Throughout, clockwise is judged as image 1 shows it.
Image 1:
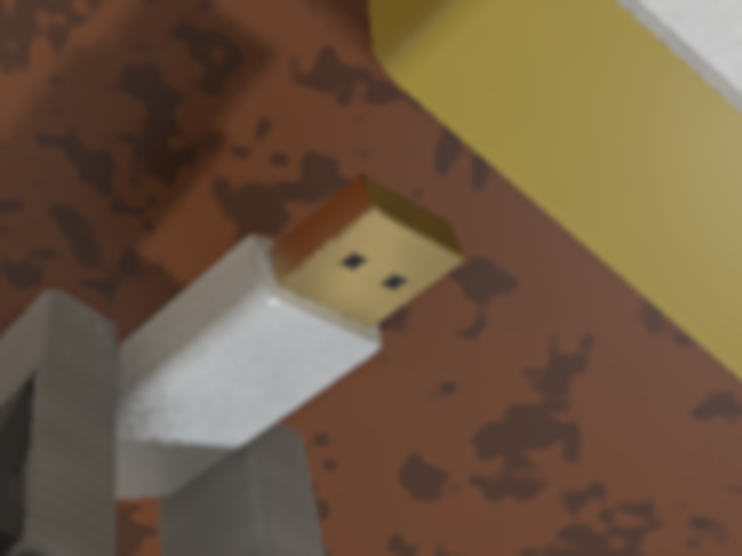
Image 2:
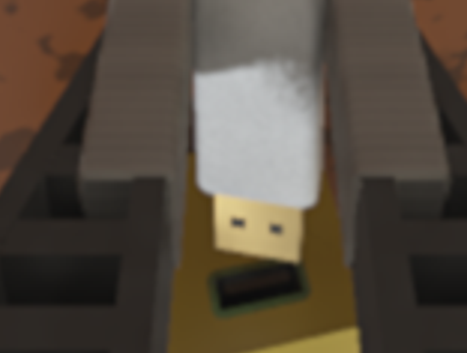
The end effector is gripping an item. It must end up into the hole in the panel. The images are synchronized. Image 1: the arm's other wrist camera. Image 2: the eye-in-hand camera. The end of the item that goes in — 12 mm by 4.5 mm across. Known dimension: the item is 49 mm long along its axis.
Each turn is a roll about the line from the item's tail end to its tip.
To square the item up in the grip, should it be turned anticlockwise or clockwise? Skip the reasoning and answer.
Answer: Clockwise
